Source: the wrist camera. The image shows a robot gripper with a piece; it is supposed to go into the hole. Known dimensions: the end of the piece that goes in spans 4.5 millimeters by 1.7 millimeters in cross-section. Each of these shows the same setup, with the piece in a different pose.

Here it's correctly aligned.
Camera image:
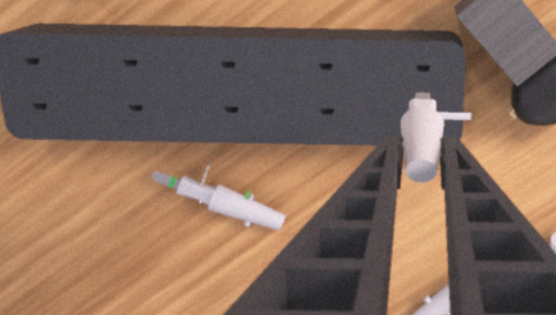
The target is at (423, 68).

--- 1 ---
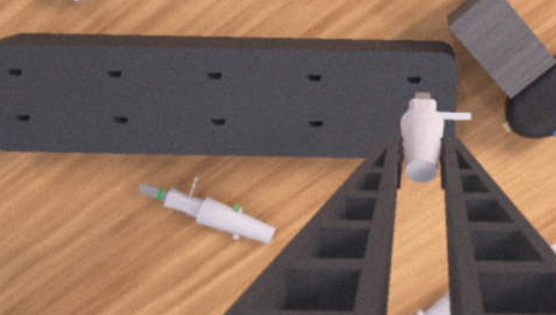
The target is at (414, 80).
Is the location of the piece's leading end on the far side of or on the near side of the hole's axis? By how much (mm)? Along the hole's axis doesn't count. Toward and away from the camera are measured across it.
2.7 mm to the near side
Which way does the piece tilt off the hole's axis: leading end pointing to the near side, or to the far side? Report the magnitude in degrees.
0 degrees
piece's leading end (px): (422, 94)
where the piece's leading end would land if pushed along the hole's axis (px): (423, 72)

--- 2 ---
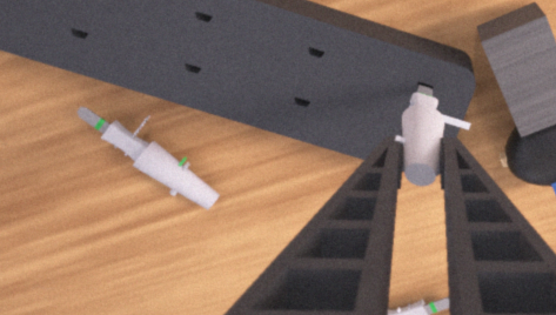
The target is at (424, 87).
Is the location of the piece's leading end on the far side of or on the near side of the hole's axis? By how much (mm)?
0.0 mm
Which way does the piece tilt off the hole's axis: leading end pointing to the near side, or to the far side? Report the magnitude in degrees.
0 degrees
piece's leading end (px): (424, 88)
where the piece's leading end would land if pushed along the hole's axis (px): (424, 87)

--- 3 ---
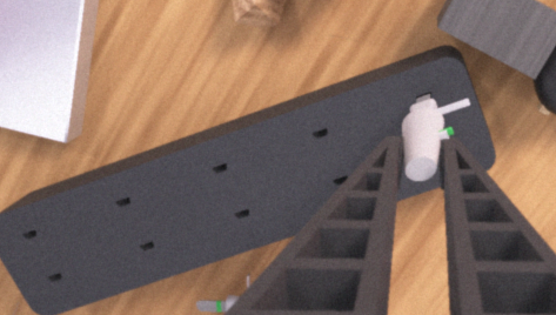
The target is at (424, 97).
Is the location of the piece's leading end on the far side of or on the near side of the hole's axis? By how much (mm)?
0.1 mm to the near side
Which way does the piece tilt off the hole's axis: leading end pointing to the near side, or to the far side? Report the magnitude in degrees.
0 degrees
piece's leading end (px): (424, 97)
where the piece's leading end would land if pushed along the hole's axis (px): (424, 97)

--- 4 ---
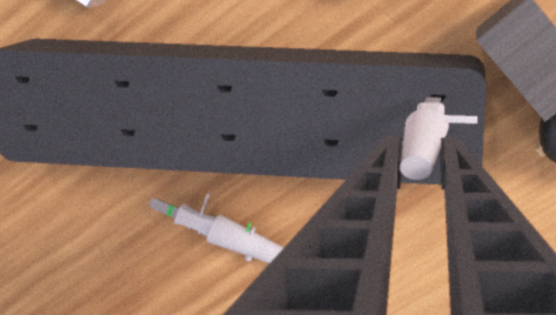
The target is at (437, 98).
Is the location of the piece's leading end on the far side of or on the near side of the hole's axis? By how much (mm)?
0.8 mm to the near side
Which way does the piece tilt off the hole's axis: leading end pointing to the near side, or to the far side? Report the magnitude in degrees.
2 degrees to the far side
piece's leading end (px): (433, 99)
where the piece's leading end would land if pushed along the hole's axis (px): (434, 94)

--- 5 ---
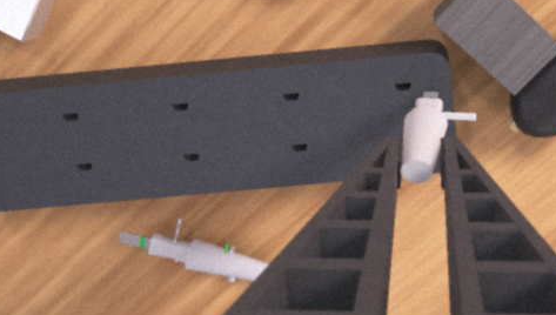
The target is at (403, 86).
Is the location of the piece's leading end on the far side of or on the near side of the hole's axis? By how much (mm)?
1.5 mm to the far side
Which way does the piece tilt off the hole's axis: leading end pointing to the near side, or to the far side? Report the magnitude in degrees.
1 degree to the near side
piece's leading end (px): (431, 93)
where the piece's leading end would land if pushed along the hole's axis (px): (431, 92)

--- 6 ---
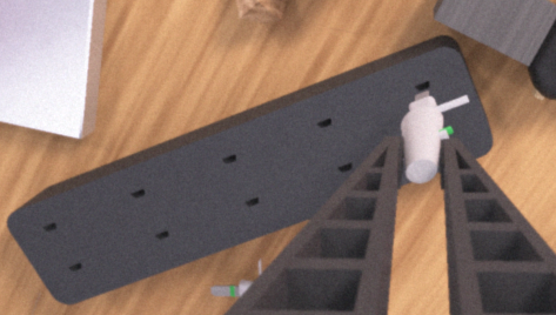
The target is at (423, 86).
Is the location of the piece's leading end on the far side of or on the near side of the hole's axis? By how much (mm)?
0.1 mm to the near side
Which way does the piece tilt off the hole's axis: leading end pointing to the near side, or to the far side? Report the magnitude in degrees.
0 degrees
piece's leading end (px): (422, 94)
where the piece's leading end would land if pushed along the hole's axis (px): (423, 86)
